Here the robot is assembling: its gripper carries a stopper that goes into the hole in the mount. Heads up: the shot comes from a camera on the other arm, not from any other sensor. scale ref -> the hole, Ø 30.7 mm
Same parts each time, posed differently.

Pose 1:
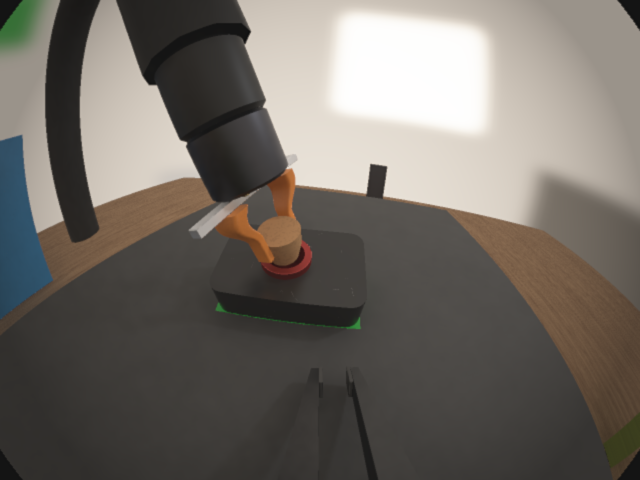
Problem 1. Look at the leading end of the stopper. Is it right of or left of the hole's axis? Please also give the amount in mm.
1.1 mm left
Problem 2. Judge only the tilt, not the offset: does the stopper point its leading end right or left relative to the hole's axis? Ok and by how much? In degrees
7 degrees right
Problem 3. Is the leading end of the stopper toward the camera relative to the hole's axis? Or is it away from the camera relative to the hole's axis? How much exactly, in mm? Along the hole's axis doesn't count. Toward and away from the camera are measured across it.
1.8 mm toward
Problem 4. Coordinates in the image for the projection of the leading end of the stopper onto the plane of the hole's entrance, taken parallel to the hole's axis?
[284, 255]
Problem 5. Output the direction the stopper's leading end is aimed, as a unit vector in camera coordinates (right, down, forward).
[0.06, 0.70, 0.71]

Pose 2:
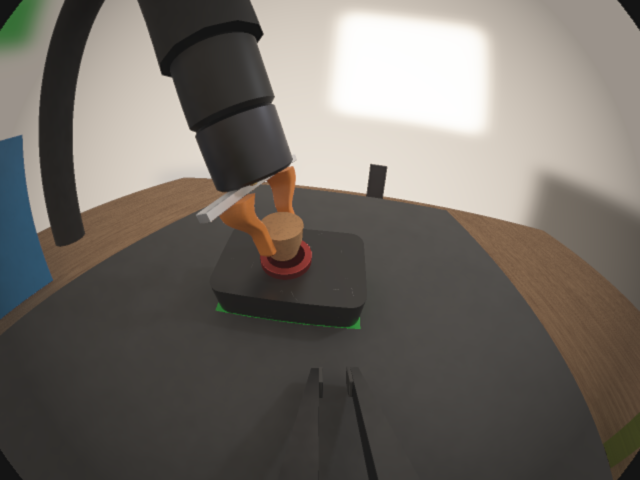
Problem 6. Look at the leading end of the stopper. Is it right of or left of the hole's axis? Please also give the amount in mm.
1.8 mm left
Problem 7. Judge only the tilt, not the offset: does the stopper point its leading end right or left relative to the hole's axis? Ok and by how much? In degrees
0 degrees
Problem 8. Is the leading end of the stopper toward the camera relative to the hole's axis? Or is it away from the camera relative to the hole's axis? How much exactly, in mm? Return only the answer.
1.4 mm away
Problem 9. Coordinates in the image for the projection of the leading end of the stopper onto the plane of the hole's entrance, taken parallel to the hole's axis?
[283, 252]
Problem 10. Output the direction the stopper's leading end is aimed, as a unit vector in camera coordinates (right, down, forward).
[-0.05, 0.73, 0.68]

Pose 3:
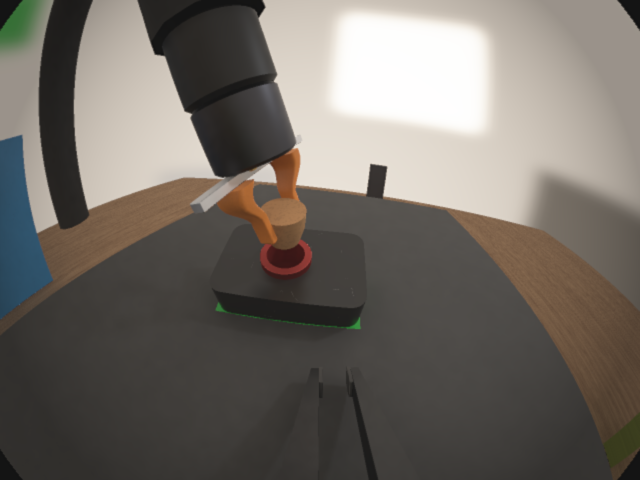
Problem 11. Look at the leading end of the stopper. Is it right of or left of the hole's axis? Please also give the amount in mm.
0.0 mm
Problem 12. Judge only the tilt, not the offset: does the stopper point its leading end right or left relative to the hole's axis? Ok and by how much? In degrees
0 degrees
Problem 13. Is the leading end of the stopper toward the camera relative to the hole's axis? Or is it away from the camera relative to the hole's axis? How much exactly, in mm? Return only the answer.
0.0 mm
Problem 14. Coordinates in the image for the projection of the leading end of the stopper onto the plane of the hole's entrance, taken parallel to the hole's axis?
[285, 253]
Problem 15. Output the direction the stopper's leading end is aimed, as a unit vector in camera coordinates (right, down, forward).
[-0.05, 0.73, 0.68]

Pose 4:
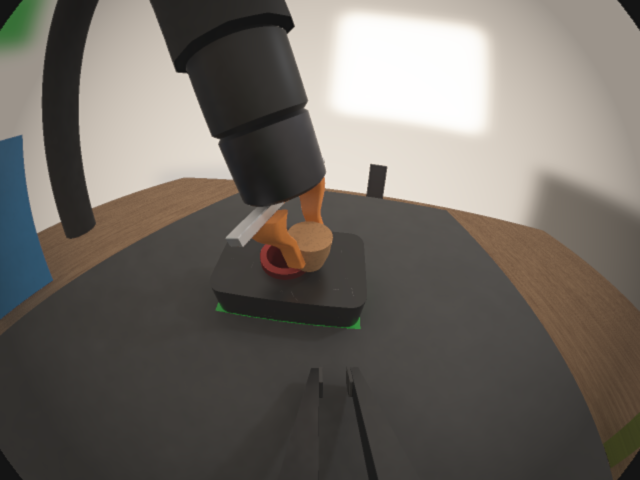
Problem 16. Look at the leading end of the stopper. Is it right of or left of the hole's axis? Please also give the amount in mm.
18.0 mm right
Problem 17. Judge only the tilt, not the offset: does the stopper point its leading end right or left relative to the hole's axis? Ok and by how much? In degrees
0 degrees
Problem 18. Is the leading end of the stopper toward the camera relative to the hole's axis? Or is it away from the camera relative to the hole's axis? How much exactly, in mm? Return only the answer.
8.5 mm toward
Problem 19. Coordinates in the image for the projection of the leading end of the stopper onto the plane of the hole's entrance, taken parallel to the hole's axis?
[308, 261]
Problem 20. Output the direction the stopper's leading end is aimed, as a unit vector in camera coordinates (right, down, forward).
[-0.06, 0.74, 0.67]

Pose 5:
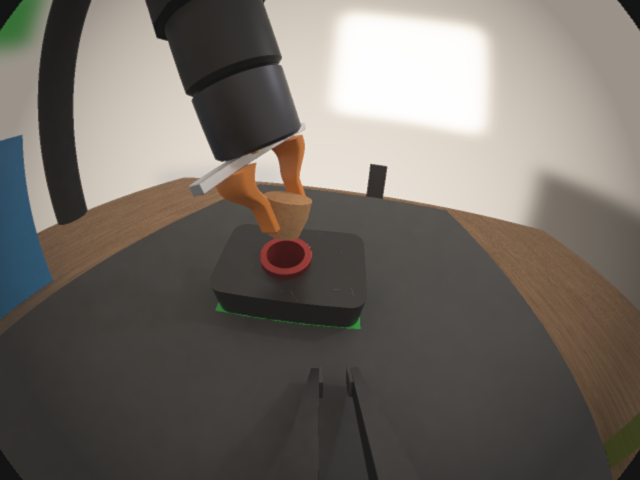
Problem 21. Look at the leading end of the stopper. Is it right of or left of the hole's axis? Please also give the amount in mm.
0.8 mm left
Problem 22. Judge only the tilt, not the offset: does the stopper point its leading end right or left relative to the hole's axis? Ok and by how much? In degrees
11 degrees left
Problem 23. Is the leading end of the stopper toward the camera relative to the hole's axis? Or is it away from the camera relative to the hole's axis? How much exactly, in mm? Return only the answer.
6.3 mm toward
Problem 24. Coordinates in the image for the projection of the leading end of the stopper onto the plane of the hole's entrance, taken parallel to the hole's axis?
[285, 259]
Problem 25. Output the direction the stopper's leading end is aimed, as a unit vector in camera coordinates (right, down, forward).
[-0.19, 0.90, 0.39]

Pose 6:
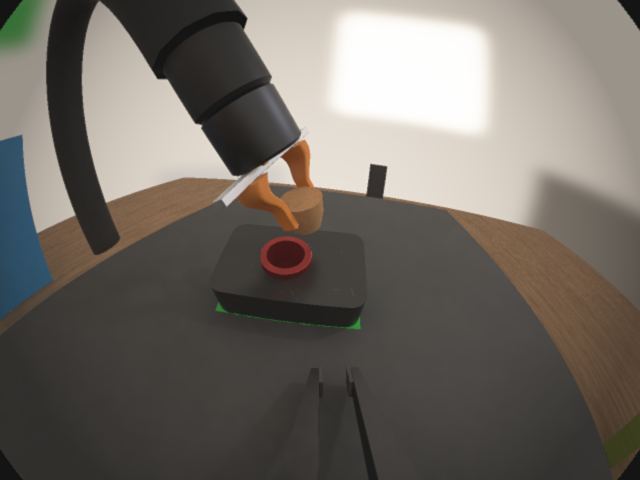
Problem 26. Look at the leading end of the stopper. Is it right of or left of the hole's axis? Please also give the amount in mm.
17.1 mm right
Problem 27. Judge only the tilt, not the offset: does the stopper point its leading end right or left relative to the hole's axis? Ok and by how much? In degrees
11 degrees right
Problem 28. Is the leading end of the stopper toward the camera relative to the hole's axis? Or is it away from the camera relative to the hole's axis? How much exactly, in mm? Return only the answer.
14.5 mm away
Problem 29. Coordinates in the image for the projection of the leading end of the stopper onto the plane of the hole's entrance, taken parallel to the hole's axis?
[306, 240]
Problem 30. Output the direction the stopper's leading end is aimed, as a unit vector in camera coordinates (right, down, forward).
[0.14, 0.71, 0.69]

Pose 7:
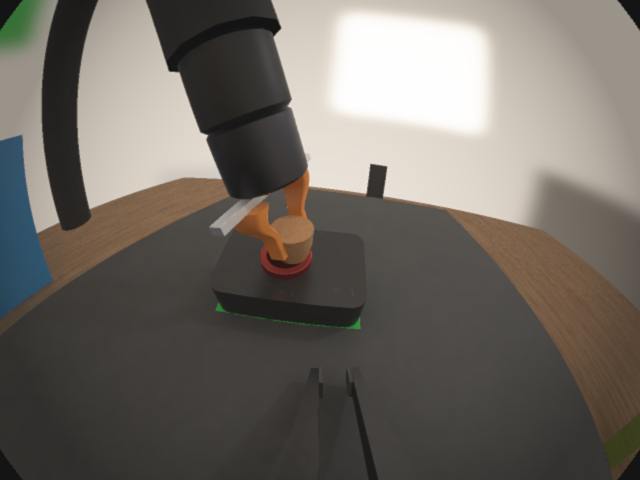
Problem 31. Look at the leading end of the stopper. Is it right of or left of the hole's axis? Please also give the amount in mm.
6.1 mm right
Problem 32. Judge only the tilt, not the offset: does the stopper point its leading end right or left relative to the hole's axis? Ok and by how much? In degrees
1 degree right
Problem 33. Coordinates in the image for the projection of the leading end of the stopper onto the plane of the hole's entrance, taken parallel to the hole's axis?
[293, 253]
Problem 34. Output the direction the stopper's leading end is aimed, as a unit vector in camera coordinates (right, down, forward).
[-0.03, 0.74, 0.67]

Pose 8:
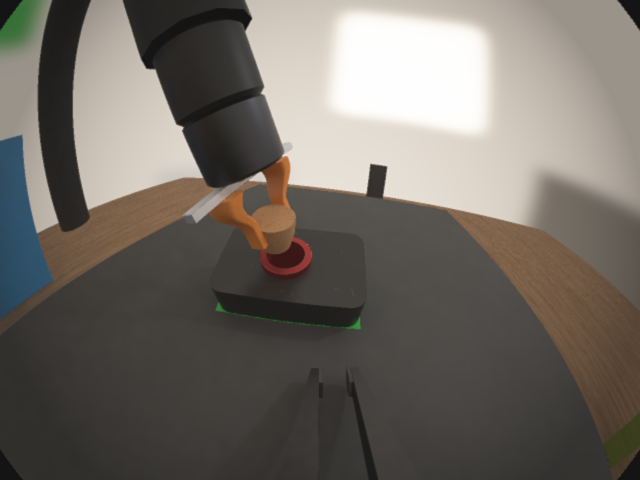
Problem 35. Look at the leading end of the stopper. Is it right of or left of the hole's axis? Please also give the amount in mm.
6.9 mm left
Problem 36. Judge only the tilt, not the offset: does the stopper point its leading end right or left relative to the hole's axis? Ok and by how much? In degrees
0 degrees
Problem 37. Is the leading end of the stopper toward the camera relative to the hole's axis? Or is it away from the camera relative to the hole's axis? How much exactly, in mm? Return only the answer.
3.3 mm away
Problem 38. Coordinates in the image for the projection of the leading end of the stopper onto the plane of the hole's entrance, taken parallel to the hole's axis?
[276, 251]
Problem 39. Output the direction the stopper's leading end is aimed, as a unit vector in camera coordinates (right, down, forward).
[-0.05, 0.72, 0.69]
